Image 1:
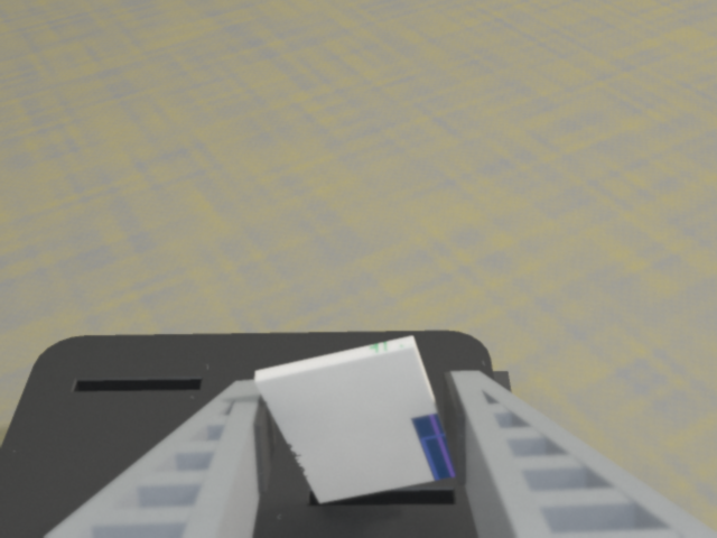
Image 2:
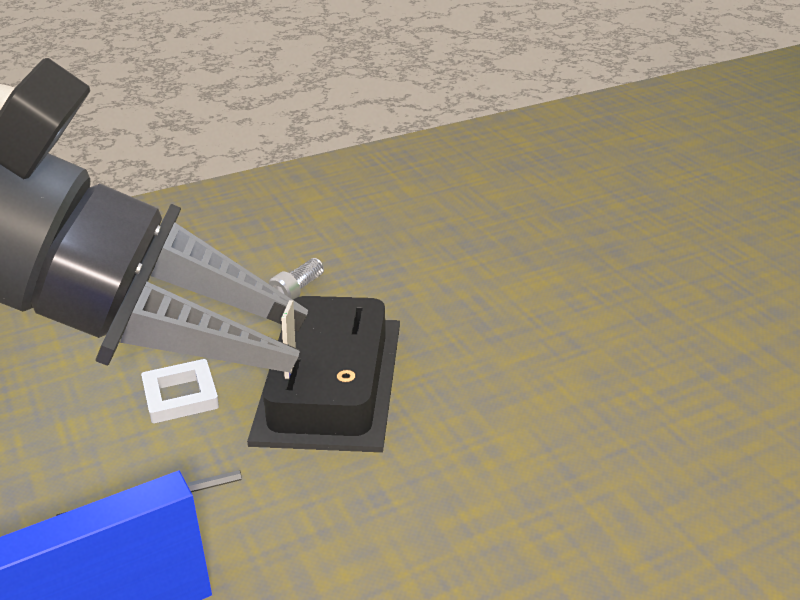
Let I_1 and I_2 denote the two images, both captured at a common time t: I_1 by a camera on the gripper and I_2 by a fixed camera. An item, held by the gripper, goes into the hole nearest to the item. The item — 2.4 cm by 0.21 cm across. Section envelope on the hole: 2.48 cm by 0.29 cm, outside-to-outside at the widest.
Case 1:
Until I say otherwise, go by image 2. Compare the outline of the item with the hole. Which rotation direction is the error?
Counterclockwise

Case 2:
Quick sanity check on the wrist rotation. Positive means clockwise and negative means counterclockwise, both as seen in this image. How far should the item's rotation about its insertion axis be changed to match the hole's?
2°

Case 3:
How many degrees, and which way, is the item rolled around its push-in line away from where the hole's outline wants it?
2° counterclockwise.

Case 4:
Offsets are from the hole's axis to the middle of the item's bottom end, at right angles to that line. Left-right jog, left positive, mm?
-1.1 mm

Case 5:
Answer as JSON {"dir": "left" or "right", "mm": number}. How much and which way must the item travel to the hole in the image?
{"dir": "right", "mm": 1.1}

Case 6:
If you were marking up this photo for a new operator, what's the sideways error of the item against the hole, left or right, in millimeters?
Left, 1.1 mm

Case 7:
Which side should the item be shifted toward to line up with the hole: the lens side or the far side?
the far side

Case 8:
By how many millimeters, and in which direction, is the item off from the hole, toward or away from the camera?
1.0 mm toward the camera

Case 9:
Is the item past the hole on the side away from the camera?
No

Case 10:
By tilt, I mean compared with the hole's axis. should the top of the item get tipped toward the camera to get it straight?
yes

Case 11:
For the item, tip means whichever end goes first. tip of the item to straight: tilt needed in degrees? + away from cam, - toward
+14°

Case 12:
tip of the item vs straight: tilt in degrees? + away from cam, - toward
-14°

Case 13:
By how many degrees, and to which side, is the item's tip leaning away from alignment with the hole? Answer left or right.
3 degrees, left
